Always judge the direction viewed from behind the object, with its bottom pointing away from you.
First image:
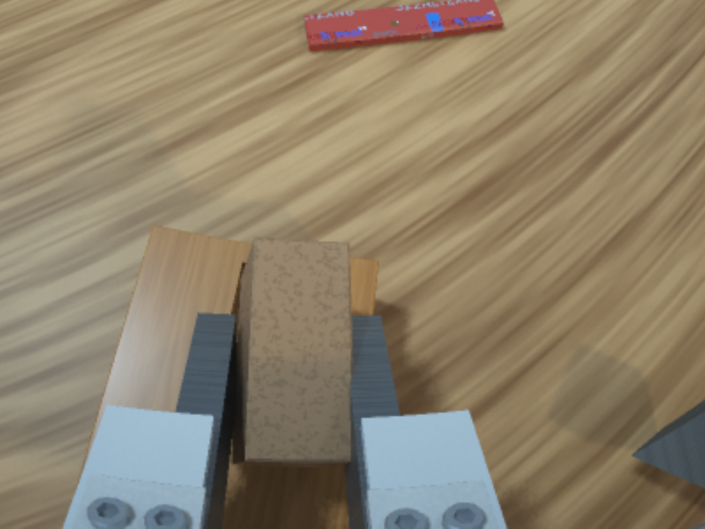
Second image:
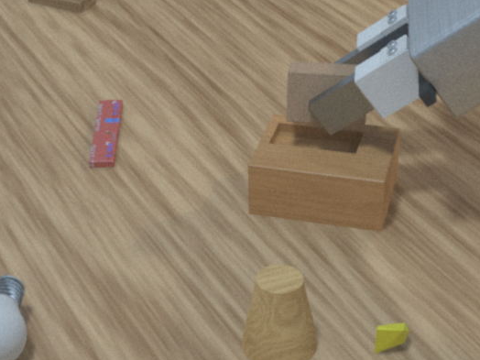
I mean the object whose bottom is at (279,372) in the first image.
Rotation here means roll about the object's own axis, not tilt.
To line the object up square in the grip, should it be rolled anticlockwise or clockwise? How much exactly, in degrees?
0 deg

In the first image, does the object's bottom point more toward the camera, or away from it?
Away

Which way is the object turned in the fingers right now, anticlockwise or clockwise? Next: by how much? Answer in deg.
0 deg
